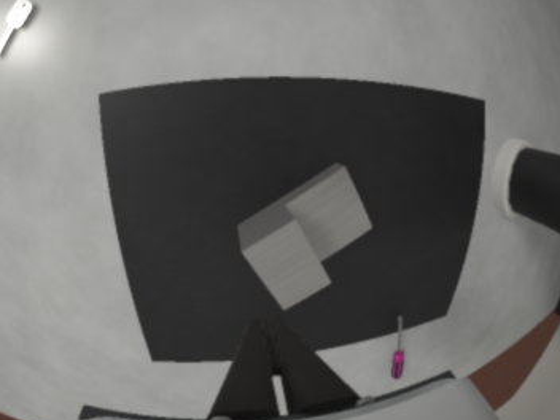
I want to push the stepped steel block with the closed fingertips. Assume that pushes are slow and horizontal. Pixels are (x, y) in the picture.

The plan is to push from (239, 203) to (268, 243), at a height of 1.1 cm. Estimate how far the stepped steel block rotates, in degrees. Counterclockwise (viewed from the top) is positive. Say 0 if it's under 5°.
24
